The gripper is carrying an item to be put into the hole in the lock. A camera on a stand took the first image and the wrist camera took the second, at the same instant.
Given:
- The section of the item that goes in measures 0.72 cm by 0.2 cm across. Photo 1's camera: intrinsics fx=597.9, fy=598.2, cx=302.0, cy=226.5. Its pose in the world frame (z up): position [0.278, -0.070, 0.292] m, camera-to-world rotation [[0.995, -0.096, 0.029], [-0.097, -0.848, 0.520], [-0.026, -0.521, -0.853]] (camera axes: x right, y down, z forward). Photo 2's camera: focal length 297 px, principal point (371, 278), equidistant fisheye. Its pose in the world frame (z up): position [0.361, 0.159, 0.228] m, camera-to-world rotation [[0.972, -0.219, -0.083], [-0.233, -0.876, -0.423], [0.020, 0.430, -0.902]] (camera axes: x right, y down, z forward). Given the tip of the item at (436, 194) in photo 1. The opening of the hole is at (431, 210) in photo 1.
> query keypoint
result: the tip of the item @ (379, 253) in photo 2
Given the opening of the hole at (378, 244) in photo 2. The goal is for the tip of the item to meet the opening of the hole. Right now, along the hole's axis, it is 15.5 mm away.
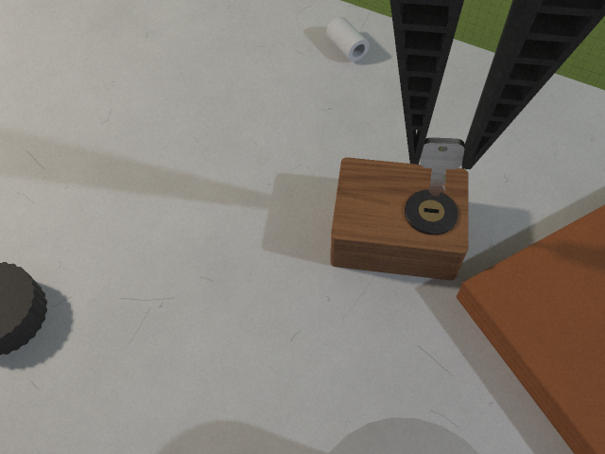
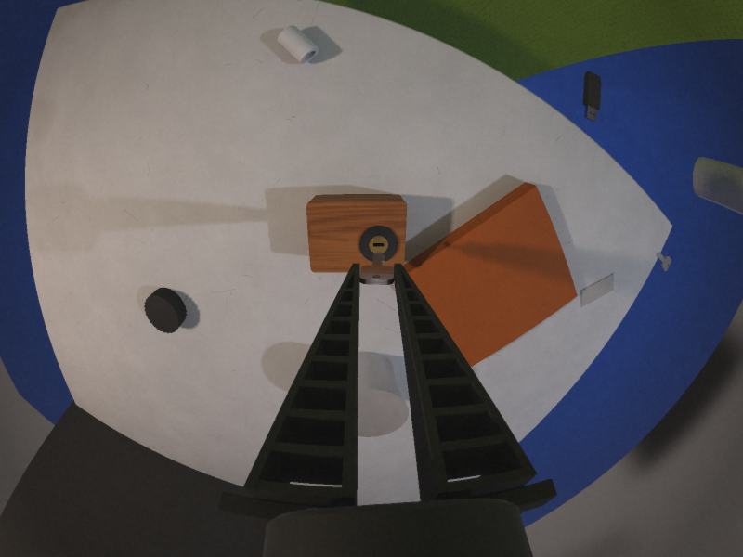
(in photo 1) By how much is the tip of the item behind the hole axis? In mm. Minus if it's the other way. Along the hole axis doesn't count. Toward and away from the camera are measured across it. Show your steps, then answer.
Photo 1: tip at (436, 194), hole at (431, 210)
Photo 2: tip at (379, 253), hole at (378, 244)
Let g be the gap along the axis, d the offset away from photo 1's camera, and s the offset to the right in photo 1
s ≈ 0.1 mm
In photo 1 it looks 8.3 mm out along the axis: 0.56 g + 0.83 d = 8.3
In photo 2 it looks 5.6 mm out along the axis: 0.33 g - 0.89 d + 0.31 s = 5.6
Solving: g = 15.6 mm, d = -0.5 mm
=> -0.5

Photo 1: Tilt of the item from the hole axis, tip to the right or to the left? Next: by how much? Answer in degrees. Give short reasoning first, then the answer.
Tip at (436, 194)
30 mm back along its center line: (441, 156)
If it were straight, that would be at (447, 156)
The difference has a component of 5.6 px to the left
At about 2.28 px/mm, that's 5.6 / 2.28 = 2.5 mm
Its tail end leans asin(2.5 / 30) = 5° that way, so its tip points to the right
=> 5° right
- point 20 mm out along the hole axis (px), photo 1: (438, 188)
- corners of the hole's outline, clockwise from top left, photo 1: (424, 207), (439, 209), (439, 213), (423, 211)
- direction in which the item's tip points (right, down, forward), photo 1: [0.11, 0.52, 0.85]
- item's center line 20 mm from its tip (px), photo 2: (378, 265)
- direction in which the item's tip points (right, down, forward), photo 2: [0.07, -0.44, 0.90]
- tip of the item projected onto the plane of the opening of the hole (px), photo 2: (378, 245)
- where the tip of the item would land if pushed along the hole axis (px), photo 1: (431, 211)
